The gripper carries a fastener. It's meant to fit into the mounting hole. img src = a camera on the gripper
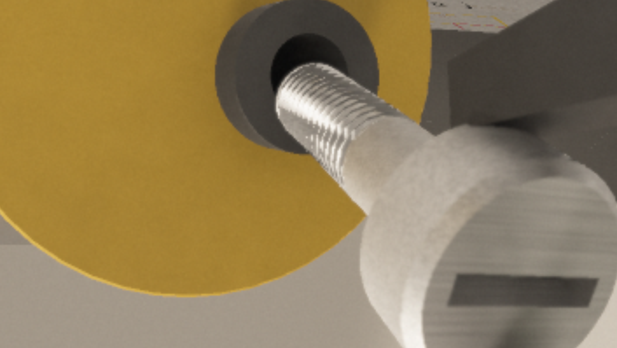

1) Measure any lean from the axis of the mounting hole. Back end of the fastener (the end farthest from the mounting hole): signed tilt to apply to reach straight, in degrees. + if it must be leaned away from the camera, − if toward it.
6°
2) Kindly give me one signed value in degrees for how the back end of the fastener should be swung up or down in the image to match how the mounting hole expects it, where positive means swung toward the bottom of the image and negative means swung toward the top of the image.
-14°
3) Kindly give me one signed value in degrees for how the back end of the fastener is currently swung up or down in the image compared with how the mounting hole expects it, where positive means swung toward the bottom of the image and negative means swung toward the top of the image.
+14°
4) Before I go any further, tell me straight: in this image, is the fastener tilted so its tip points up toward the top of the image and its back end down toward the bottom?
Yes
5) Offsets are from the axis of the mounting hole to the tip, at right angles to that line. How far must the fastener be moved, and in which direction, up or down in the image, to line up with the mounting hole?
4 mm up
